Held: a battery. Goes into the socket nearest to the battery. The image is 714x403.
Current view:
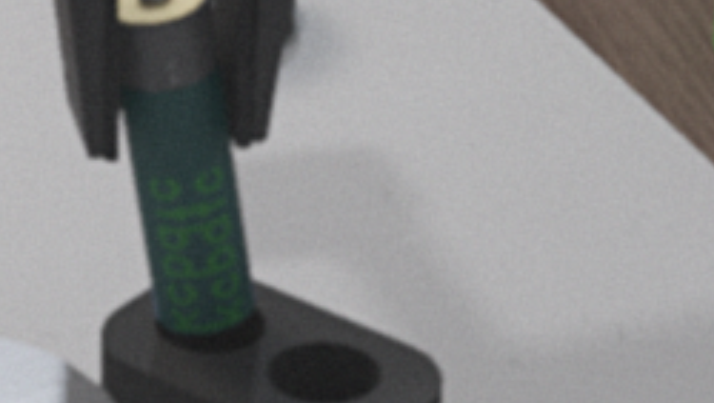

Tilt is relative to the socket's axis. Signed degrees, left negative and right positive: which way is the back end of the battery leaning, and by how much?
-9°

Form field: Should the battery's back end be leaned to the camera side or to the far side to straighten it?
The back end should be leaned 2° to the far side.

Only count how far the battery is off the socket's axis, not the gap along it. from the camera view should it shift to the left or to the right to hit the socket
to the right
